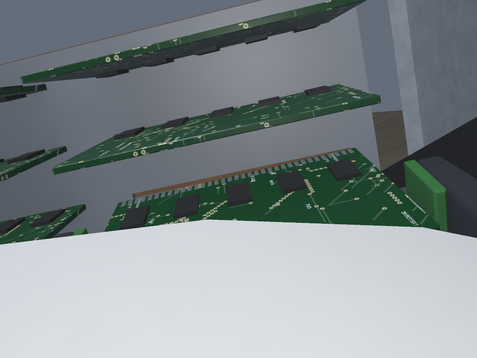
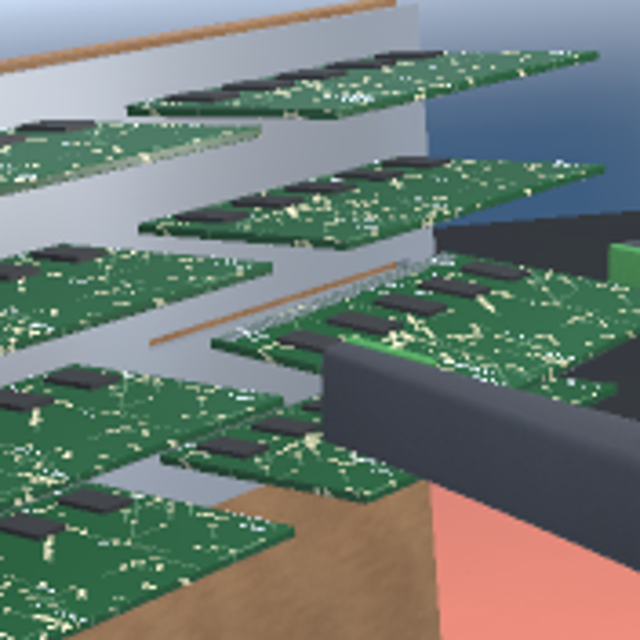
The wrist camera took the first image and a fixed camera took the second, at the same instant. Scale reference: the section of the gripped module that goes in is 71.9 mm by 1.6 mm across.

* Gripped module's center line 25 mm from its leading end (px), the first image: (242,213)
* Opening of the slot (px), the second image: (288,301)
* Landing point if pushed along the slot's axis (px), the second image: (287,291)

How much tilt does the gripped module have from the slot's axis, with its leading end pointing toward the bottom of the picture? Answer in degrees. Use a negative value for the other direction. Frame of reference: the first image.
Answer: -5.6

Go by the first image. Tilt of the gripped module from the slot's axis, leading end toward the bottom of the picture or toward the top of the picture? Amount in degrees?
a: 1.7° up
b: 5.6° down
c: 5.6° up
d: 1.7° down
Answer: c
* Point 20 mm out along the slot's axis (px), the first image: (236,191)
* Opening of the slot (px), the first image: (239,174)
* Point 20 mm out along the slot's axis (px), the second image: (374,310)
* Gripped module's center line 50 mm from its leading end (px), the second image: (589,350)

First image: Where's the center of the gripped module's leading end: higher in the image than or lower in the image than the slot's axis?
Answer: Higher

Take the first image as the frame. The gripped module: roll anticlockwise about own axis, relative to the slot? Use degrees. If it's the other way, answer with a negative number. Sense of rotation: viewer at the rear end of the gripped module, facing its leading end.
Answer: 0.0
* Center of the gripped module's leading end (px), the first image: (236,177)
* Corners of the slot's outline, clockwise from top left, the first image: (135,193), (347,148), (348,154), (136,198)
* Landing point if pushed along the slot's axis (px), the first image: (237,168)

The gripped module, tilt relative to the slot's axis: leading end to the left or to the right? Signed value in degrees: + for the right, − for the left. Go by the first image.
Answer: -5.6
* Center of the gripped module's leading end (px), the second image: (336,296)
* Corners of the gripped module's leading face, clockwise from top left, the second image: (215,336), (440,253), (440,261), (215,346)
